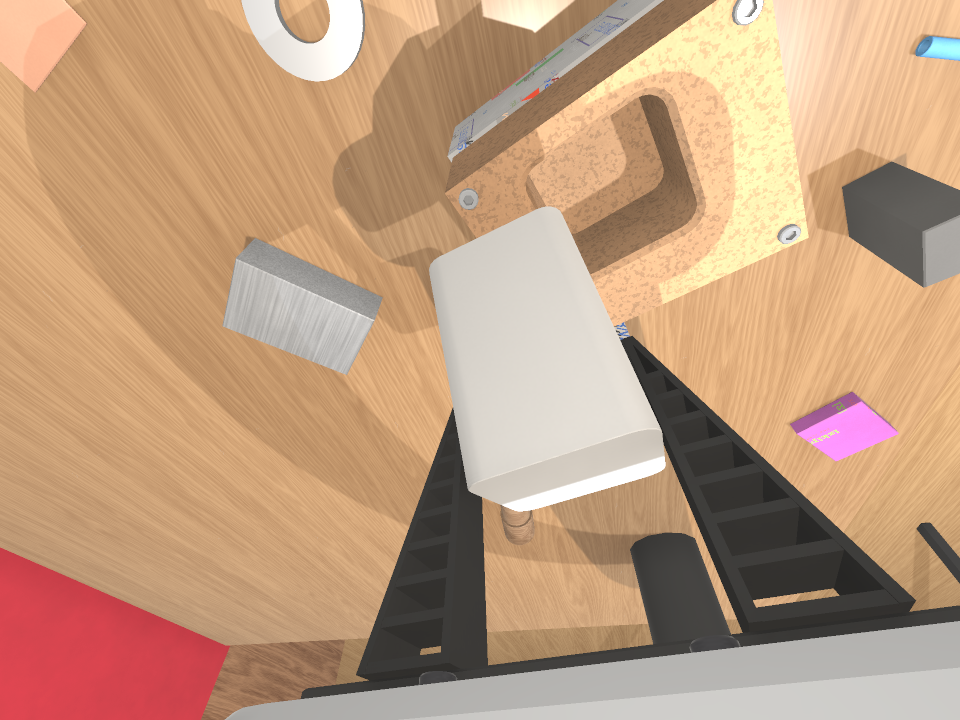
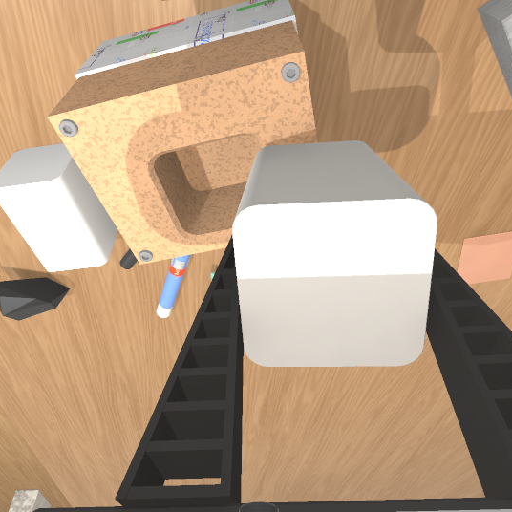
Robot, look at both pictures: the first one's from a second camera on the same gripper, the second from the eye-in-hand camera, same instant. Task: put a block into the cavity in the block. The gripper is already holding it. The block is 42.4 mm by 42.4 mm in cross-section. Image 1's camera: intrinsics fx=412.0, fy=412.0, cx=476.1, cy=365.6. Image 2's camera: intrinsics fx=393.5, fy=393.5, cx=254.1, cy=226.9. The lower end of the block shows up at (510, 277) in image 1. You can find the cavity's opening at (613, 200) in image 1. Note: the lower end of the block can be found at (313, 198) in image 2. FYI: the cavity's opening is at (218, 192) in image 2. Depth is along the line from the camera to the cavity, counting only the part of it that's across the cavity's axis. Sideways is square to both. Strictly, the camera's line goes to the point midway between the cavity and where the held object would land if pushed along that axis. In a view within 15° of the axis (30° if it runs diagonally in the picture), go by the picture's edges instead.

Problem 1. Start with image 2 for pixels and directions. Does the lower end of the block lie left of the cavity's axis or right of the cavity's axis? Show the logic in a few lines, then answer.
Tip at (313, 198), cavity at (218, 192)
Gap along the axis ≈ 14.9 mm
Pushed straight in, it lands at (307, 176)
Its miss has a component of 90.4 px right
Scale that way ≈ 2.41 px/mm
Offset = 90.4 / 2.41 = 37.5 mm
So: right
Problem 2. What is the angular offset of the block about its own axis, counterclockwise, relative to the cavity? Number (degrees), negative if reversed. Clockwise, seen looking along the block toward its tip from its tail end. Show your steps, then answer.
Across its tip, its midline runs from (257, 201) to (370, 196)
Matched to the cavity, that would run from (258, 209) to (369, 187)
So it's rolled about 9° clockwise
So: -9
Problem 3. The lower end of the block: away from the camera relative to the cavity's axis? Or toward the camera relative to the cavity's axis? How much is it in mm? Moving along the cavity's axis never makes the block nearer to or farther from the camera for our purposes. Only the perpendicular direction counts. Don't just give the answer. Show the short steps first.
Image 2: tip at (313, 198), cavity at (218, 192)
Image 1: tip at (510, 277), cavity at (613, 200)
Let g be the gap along the axis, d the offset away from image 2's camera, and s the offset to the right in image 2
s ≈ 37.4 mm
In image 2 it looks -0.2 mm out along the axis: 0.59 g + 0.79 d - 0.15 s = -0.2
In image 1 it looks 1.9 mm out along the axis: 0.43 g - 0.88 d - 0.22 s = 1.9
Solving: g = 14.9 mm, d = -4.2 mm
So: toward, 4.2 mm
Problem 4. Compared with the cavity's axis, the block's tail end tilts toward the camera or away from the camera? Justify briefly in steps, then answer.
If it were straight, the block would be seen about 38° from end-on
It's seen about 18° from end-on
Its tail end leans 38 - 18 = 20° toward the camera, so its tip points away from the camera
So: toward
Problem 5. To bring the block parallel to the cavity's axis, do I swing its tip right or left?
left
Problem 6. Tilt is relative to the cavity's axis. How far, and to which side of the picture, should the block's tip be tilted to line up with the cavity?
4° to the left
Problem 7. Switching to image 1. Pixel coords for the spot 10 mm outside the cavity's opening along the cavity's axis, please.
(620, 212)
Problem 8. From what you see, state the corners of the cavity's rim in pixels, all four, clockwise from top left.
(517, 179), (661, 83), (704, 219), (578, 284)
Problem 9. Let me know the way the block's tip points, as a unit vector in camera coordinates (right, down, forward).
[-0.19, -0.83, 0.52]
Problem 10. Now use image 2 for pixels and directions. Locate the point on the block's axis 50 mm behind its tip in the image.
(325, 257)
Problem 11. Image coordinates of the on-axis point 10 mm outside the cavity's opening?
(217, 207)
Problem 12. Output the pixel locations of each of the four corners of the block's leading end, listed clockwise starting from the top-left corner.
(253, 146), (372, 139), (368, 247), (261, 251)
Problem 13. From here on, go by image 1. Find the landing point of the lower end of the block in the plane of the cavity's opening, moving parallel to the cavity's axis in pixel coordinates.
(509, 255)
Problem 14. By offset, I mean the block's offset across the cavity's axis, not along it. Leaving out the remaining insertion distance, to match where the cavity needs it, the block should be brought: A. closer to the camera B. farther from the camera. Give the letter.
A
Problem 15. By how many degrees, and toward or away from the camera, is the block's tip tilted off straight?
19 degrees, toward the camera.
